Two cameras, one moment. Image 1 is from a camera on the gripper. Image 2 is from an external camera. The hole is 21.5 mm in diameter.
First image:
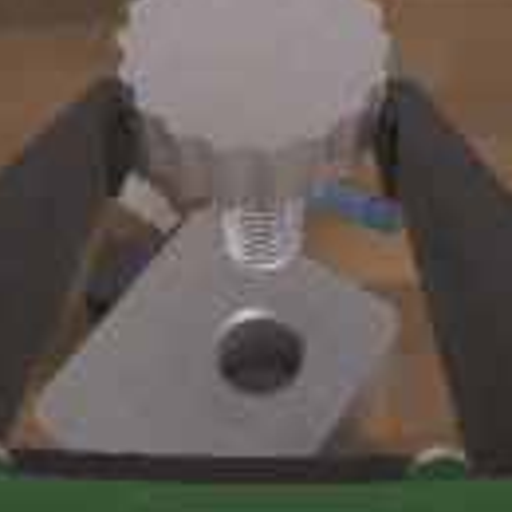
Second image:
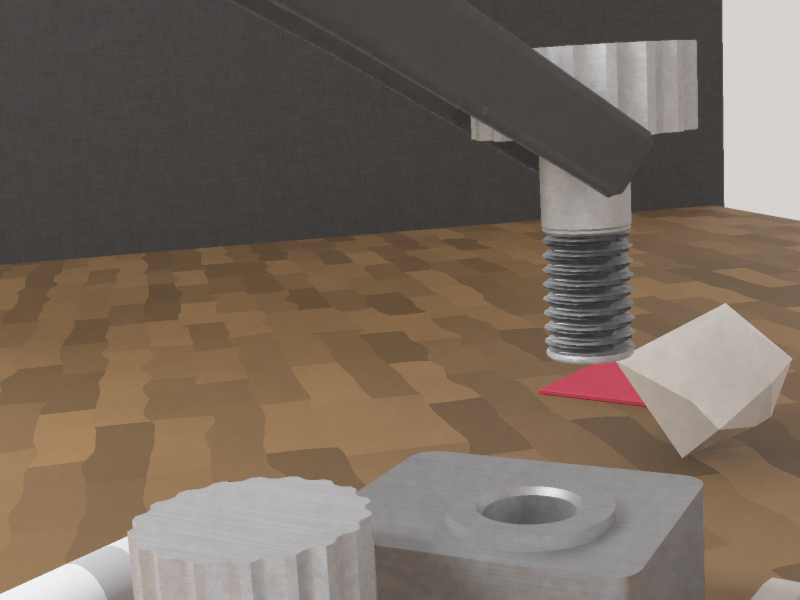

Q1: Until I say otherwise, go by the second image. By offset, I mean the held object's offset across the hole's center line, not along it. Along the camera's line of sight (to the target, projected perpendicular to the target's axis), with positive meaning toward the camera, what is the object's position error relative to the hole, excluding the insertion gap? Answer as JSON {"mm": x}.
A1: {"mm": -2.6}
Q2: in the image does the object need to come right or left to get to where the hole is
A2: left
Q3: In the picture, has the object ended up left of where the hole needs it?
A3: No
